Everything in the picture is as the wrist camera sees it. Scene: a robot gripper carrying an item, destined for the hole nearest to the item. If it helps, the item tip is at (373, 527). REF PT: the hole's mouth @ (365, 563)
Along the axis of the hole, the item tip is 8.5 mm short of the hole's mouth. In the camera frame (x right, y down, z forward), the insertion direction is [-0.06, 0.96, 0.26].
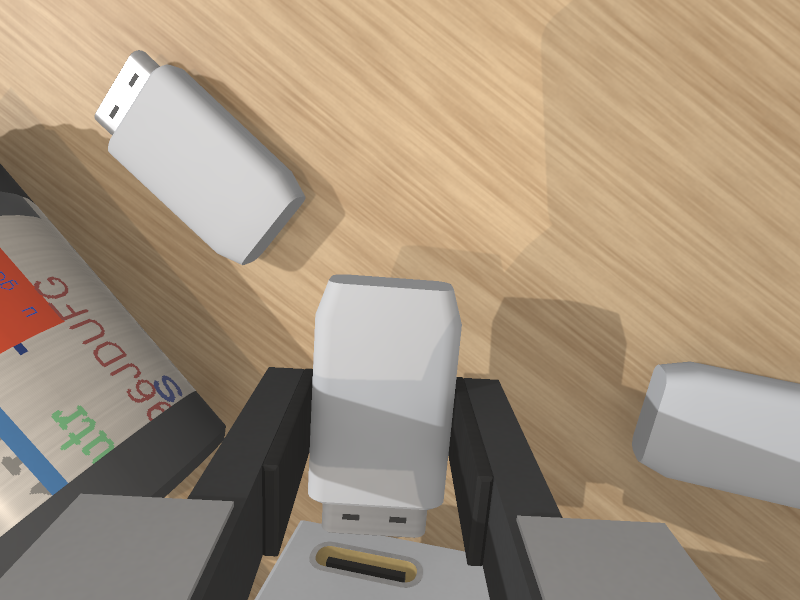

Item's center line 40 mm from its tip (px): (388, 322)
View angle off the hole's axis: 48°
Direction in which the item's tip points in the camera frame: [-0.08, 0.97, 0.21]
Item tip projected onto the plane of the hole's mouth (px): (371, 564)
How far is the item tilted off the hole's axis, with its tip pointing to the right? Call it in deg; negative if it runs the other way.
-1
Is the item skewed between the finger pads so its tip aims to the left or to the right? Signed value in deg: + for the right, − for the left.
-1
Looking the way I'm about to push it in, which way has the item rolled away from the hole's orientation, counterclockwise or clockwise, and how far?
Counterclockwise, 12°.
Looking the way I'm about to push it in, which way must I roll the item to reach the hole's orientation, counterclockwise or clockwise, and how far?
Clockwise, 12°.
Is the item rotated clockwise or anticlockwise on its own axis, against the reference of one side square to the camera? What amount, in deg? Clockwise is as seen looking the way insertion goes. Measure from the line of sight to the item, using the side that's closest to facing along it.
0°
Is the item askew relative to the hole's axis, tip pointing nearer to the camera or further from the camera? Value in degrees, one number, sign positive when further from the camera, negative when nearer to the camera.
-3
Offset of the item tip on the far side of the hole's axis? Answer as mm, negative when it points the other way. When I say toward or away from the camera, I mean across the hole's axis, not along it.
-0.2
